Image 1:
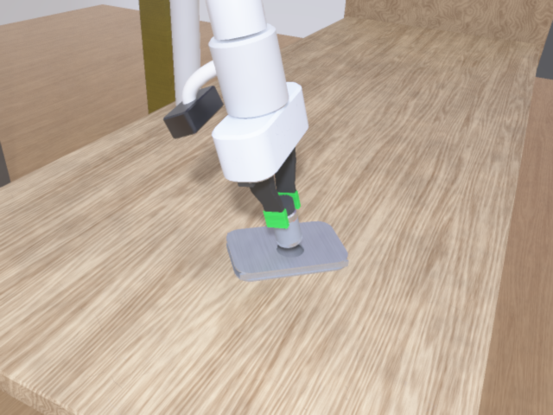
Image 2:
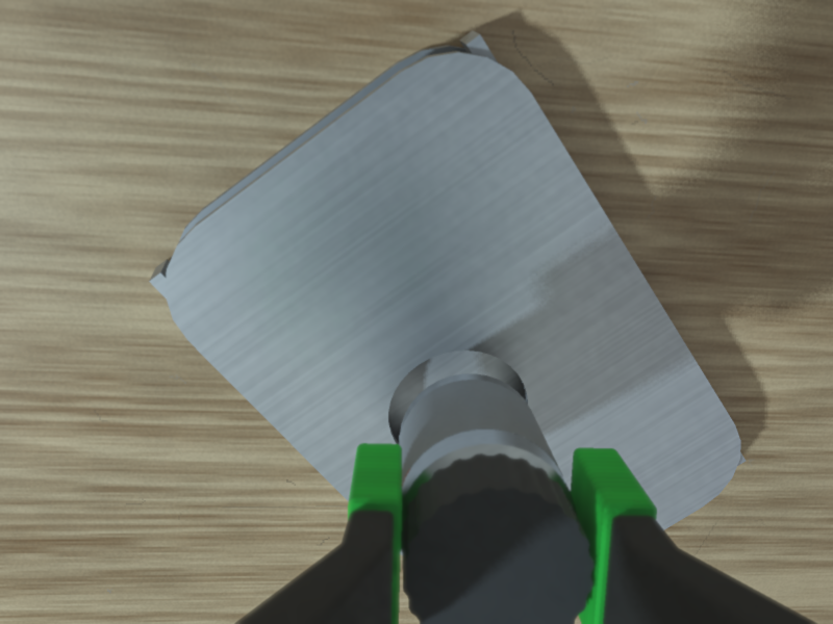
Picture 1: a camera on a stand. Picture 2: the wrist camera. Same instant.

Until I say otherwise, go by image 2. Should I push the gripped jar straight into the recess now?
Not yet. Tilt the gripped jar's rear end 2 degrees right and 14 degrees farther from the camera, pivoting on its leading end. Then guide it straight in.
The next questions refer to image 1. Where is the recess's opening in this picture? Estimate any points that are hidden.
x=290, y=248
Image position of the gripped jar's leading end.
x=290, y=241
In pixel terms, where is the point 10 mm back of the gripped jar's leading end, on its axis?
x=288, y=234
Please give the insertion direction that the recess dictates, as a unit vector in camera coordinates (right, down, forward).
[-0.05, 0.85, 0.53]
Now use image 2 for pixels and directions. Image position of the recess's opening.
x=458, y=412
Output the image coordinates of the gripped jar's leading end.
x=467, y=436
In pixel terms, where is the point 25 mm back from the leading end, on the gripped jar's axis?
x=479, y=488
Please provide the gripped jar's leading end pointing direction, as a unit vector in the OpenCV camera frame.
[-0.01, -0.21, 0.98]
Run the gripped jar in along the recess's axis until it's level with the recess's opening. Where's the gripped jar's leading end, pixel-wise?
x=459, y=409
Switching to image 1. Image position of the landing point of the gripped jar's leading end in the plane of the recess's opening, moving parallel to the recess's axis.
x=289, y=248
